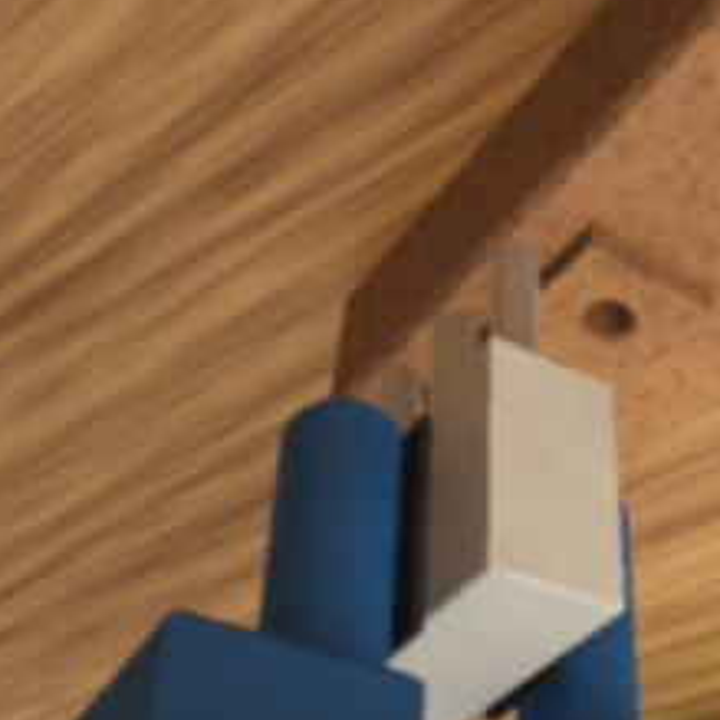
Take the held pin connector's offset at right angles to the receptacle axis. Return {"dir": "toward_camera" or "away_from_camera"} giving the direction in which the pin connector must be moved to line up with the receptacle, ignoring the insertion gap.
{"dir": "away_from_camera"}

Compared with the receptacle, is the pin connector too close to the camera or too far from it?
Too close

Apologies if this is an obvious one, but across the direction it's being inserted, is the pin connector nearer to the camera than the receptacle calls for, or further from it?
nearer

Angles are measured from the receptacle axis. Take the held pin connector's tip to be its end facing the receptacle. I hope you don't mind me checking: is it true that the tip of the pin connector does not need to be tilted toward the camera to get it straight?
Yes

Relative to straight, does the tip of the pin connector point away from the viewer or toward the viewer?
toward

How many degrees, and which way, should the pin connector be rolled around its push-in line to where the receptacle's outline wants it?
2° clockwise.

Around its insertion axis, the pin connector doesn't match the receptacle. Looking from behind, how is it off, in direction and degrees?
Counter-clockwise by 2°

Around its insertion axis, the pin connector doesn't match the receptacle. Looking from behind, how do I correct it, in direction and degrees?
Clockwise by 2°

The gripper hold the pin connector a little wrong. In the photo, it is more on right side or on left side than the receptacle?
Left side

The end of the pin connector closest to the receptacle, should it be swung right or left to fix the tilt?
It should be swung right.

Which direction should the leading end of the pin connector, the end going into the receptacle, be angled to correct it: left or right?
right
